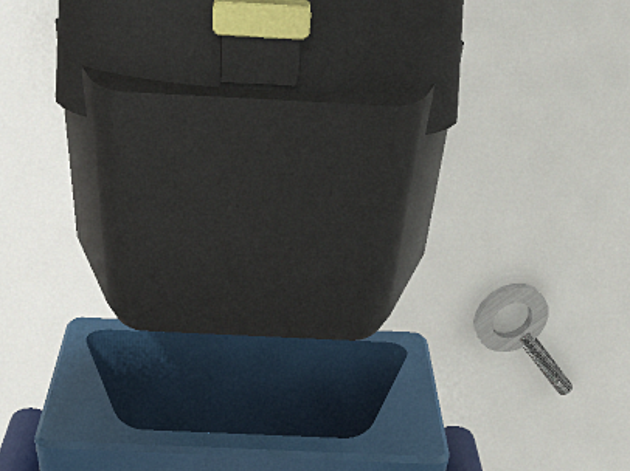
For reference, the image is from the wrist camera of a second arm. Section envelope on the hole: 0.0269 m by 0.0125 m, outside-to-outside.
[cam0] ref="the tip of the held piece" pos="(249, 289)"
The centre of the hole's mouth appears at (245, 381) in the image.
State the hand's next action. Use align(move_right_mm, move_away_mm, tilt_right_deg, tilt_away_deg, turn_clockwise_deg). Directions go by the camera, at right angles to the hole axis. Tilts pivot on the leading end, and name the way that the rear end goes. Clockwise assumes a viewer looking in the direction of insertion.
align(0.0, 0.0, 0, 0, 0)
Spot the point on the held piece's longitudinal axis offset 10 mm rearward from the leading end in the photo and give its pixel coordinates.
(255, 160)
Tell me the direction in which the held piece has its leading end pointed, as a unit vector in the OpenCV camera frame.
[-0.05, 0.73, 0.69]
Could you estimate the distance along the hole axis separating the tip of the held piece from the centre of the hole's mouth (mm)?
9
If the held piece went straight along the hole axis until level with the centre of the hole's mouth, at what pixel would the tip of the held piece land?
(245, 381)
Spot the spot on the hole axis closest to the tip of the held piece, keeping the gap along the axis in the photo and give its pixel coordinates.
(249, 289)
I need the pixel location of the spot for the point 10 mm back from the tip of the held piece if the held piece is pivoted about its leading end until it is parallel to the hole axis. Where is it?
(255, 160)
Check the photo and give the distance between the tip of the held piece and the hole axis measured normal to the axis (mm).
0
